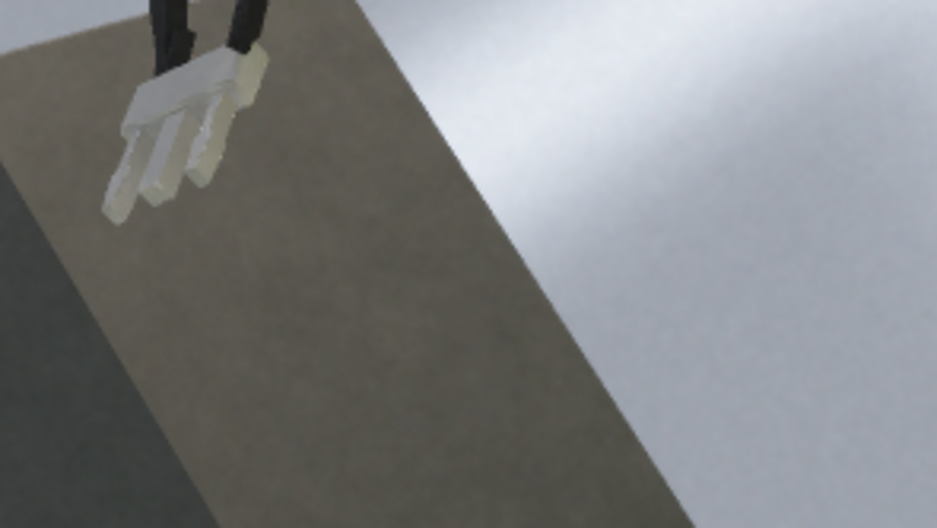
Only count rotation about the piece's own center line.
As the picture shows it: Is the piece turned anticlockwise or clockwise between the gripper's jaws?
Clockwise
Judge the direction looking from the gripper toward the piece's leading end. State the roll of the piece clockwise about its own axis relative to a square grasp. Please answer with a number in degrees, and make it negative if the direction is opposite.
-19
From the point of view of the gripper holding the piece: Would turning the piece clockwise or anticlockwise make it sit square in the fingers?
Clockwise
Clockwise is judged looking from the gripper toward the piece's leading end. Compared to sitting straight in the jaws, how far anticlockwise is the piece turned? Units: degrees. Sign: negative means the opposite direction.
+19
